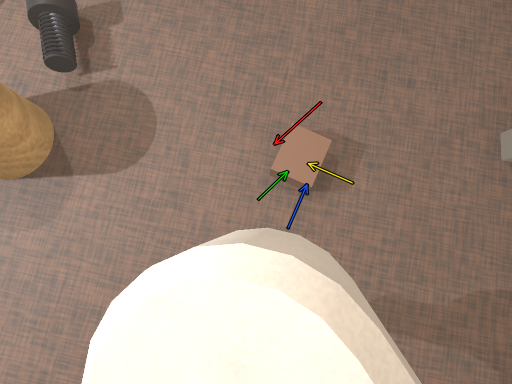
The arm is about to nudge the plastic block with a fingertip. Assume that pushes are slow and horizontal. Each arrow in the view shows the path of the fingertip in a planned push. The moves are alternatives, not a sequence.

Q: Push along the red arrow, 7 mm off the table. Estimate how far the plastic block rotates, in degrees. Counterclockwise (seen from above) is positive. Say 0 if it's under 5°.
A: 49

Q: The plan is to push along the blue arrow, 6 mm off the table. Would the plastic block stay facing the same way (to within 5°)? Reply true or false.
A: false

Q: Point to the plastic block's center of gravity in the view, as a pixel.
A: (299, 158)
